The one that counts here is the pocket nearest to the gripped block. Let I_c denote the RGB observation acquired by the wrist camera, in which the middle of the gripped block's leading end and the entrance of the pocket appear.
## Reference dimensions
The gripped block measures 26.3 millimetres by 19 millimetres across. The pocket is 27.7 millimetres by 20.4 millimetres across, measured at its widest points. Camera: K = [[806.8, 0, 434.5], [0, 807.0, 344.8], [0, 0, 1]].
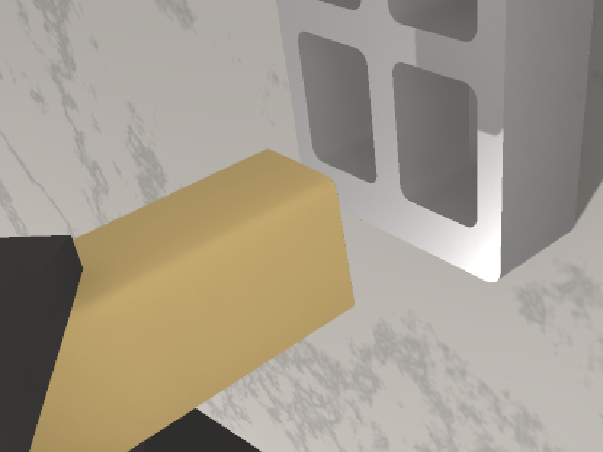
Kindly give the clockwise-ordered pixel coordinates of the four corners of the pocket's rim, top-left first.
(391, 59), (477, 86), (477, 231), (400, 197)

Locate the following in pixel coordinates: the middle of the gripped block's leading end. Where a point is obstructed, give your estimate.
(310, 230)

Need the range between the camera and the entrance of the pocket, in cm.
15.2 cm

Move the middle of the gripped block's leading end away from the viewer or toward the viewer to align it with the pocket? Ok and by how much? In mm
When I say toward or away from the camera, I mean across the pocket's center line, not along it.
toward, 8.2 mm

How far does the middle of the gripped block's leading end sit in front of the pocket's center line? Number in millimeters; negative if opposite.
-8.2

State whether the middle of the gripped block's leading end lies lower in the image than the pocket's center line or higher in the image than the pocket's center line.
lower

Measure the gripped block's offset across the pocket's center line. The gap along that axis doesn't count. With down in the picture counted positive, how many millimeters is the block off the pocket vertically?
3.1 mm

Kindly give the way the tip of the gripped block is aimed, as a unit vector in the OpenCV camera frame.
[0.69, -0.50, 0.52]

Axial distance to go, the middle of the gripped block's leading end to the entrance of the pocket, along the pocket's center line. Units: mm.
26.6 mm

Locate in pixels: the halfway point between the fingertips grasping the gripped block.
(73, 342)

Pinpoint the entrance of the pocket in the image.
(435, 147)

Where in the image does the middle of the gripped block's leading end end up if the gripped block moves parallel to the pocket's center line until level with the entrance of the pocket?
(417, 174)

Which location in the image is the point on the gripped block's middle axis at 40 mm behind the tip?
(102, 345)

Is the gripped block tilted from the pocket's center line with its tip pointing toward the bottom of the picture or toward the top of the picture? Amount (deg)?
up, 2 degrees

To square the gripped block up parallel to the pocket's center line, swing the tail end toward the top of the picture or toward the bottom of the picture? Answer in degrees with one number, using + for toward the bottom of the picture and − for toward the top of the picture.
-2
